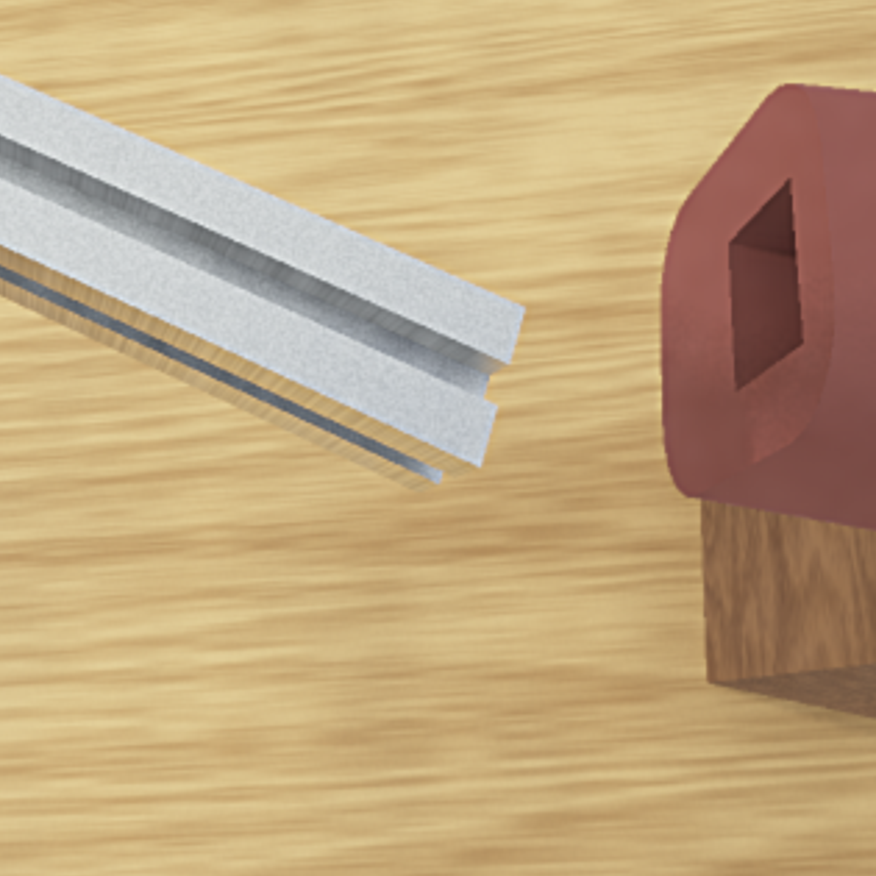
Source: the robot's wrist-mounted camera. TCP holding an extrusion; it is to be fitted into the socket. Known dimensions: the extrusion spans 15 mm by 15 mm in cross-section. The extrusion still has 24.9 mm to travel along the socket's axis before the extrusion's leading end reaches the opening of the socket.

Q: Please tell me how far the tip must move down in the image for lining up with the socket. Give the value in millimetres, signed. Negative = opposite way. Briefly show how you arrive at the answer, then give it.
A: Tip at [470, 403], socket at [762, 288]
Gap along the axis ≈ 24.9 mm
Pushed straight in, it lands at [771, 454]
Its miss has a component of 163.3 px down in the image
Scale that way ≈ 11.35 px/mm
Offset = 163.3 / 11.35 = 14.4 mm
Final answer: -14.4
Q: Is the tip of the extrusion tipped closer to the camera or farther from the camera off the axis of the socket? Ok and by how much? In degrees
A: Farther, 8°
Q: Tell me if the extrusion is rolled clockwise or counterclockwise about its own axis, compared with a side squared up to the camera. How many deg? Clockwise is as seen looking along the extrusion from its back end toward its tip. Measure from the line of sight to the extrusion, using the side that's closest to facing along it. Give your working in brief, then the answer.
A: Across its tip, its midline runs from [447, 481] to [491, 330]
Square to the camera, that would run from [438, 480] to [501, 327]
So it's rolled about 20° counterclockwise
Final answer: Counterclockwise, 20°
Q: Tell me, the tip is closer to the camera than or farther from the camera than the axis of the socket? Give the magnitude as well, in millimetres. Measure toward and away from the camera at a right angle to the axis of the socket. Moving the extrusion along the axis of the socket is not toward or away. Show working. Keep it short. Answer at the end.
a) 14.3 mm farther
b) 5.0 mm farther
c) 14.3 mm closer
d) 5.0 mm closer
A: Tip at [470, 403], socket at [762, 288]
Gap along the axis ≈ 24.9 mm
Pushed straight in, it lands at [771, 454]
Its miss has a component of 21.8 px closer to the camera
Scale that way ≈ 4.4 px/mm
Offset = 21.8 / 4.4 = 5.0 mm
Final answer: d
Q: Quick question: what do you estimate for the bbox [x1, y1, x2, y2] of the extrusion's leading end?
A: [418, 307, 525, 492]
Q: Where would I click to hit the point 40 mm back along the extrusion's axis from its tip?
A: [72, 221]
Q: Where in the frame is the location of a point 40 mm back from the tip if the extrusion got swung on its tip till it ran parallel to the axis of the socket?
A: [48, 331]
